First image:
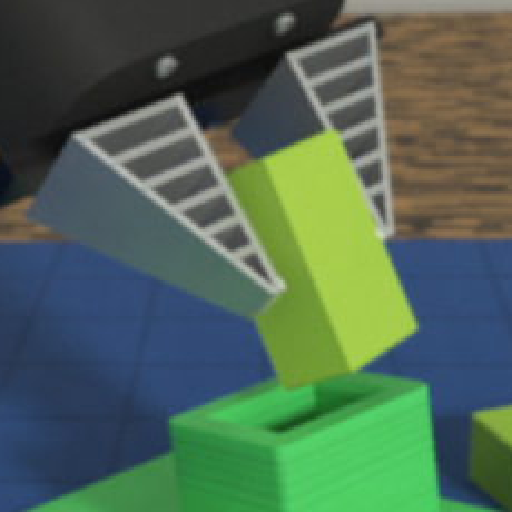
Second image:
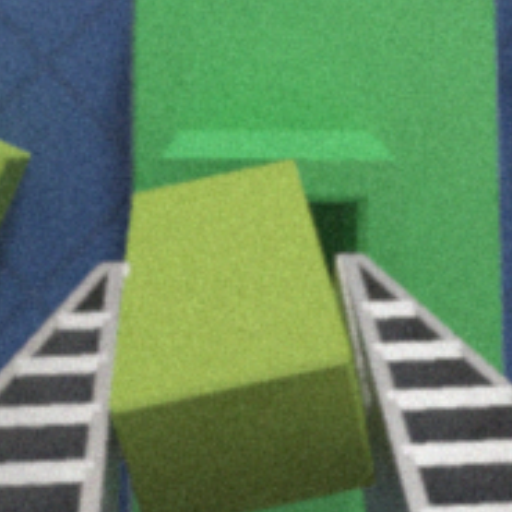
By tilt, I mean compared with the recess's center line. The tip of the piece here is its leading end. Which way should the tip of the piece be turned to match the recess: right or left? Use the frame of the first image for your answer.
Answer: Left
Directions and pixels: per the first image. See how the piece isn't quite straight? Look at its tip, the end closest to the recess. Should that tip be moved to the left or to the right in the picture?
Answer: Left
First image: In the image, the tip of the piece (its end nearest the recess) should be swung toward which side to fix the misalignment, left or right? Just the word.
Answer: left
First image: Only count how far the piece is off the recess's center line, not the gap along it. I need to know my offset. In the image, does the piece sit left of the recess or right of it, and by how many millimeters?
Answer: Right of it, 12 mm
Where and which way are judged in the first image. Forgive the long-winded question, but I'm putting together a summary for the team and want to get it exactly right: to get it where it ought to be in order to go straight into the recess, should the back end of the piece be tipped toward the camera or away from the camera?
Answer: Toward
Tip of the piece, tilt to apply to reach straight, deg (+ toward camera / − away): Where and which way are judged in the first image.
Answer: -8°
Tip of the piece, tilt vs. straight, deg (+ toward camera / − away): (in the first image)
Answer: 8°
